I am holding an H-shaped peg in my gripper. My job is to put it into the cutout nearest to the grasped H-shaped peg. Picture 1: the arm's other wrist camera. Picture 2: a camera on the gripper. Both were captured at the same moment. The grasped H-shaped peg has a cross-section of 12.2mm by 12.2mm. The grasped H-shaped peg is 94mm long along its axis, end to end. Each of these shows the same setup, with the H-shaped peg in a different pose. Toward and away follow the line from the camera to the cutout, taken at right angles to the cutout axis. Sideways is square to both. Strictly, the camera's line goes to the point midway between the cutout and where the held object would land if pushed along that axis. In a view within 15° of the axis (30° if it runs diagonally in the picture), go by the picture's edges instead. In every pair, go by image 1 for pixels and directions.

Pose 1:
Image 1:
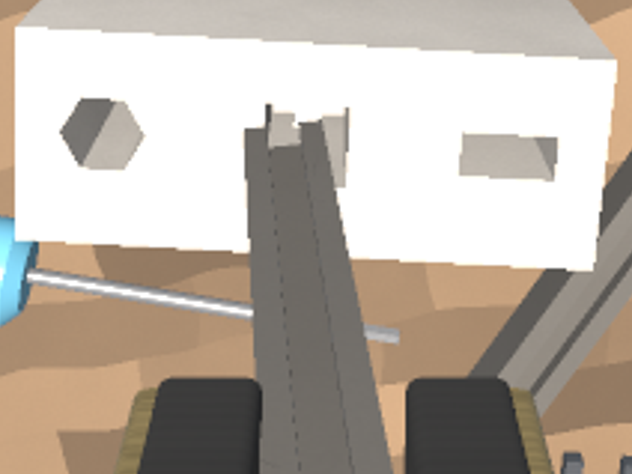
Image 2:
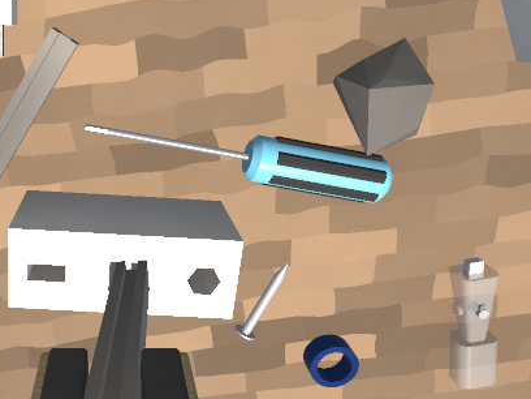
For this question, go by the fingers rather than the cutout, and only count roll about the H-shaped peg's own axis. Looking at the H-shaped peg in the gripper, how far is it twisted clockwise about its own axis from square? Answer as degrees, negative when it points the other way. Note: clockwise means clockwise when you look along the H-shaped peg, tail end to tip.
-5
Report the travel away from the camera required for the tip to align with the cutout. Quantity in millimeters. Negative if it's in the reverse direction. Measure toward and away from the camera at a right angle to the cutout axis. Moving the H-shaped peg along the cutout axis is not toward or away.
-2.0
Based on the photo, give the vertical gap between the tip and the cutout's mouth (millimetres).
1.5

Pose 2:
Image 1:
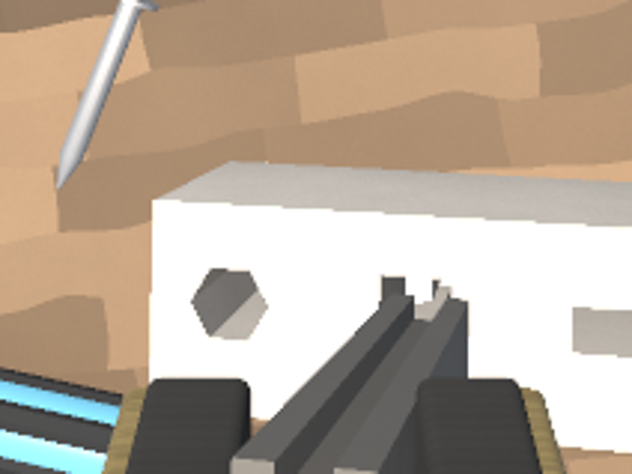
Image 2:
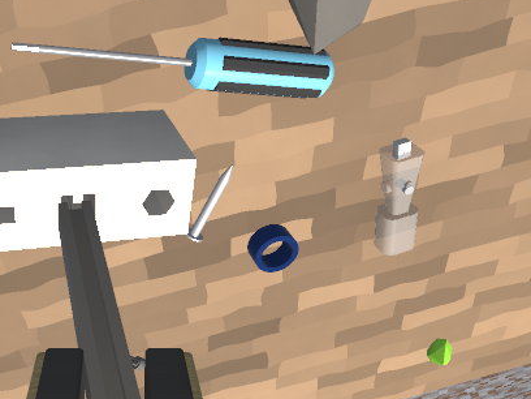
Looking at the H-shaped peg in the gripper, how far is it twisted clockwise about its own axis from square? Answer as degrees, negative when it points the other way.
2
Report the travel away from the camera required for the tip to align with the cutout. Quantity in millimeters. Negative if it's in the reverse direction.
-0.4
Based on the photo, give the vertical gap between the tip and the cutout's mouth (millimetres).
5.1

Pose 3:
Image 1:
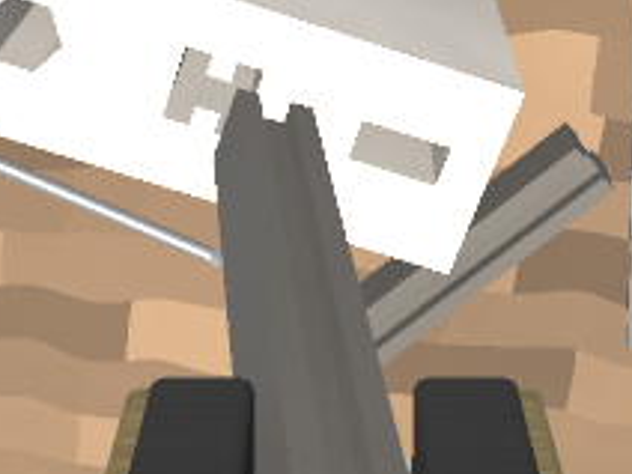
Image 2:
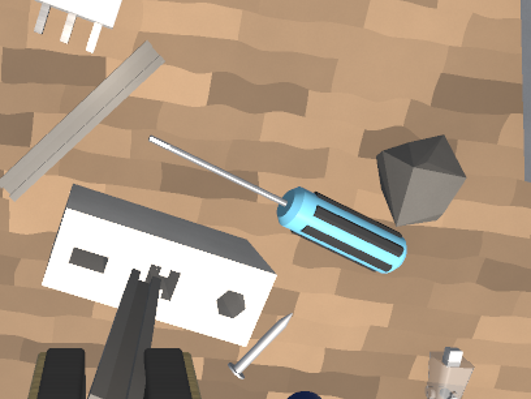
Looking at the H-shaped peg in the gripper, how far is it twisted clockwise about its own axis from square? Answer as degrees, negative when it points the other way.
19
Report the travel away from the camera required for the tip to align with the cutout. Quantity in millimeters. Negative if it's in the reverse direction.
0.0
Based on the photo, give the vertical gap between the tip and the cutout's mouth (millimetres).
9.4
